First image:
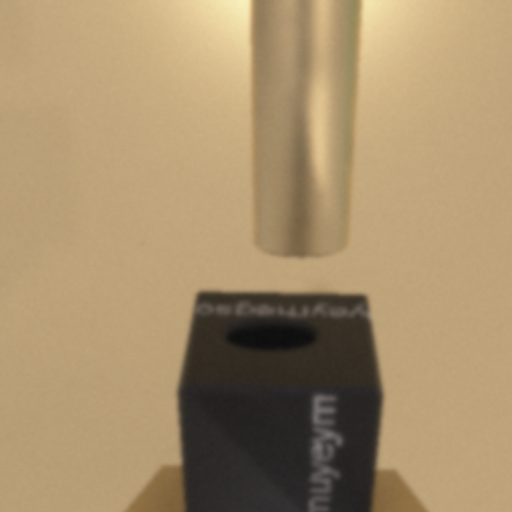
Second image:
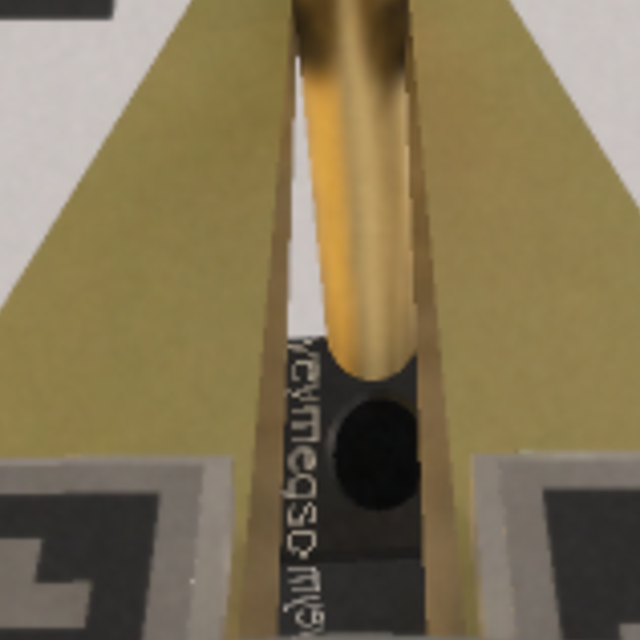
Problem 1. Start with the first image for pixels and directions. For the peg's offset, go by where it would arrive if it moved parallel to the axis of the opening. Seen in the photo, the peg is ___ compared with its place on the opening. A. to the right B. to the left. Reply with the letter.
A

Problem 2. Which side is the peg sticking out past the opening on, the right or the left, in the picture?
right

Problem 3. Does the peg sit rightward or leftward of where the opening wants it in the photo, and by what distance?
Rightward, 4 mm
